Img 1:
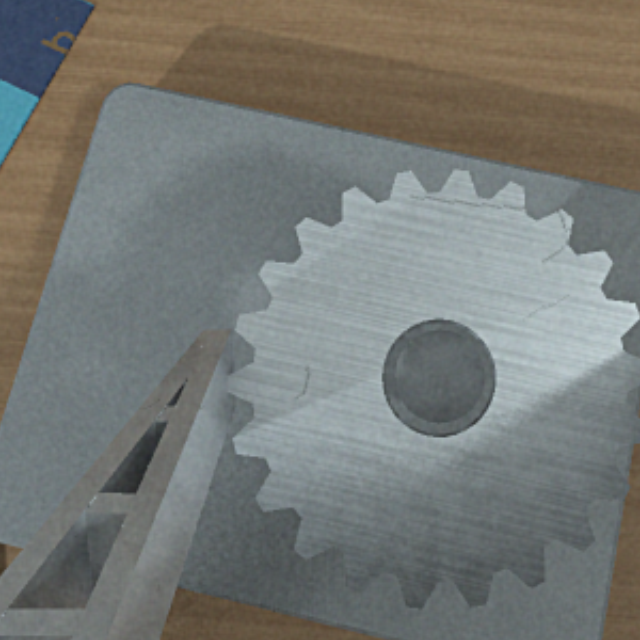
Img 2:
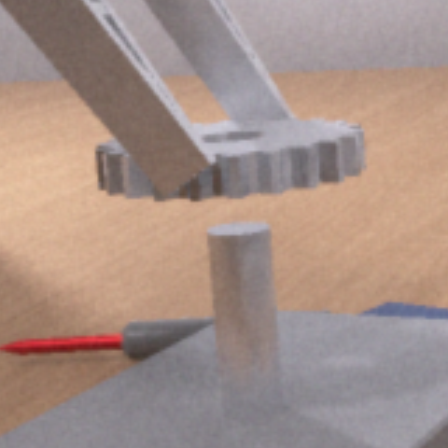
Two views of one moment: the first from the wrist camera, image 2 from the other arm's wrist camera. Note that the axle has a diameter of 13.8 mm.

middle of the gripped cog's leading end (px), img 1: (439, 377)
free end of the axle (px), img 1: (439, 375)
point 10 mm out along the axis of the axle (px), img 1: (439, 375)
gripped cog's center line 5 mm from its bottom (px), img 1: (439, 377)
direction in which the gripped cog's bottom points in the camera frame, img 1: [0.01, 0.26, 0.96]
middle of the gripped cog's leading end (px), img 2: (233, 176)
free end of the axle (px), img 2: (238, 228)
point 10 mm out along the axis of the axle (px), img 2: (234, 182)
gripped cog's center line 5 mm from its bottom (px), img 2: (231, 152)
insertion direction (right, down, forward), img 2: [0.06, 0.98, 0.21]
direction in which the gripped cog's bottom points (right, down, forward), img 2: [0.06, 0.97, 0.21]
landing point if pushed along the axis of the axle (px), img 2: (237, 228)
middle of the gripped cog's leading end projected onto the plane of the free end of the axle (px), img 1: (439, 377)
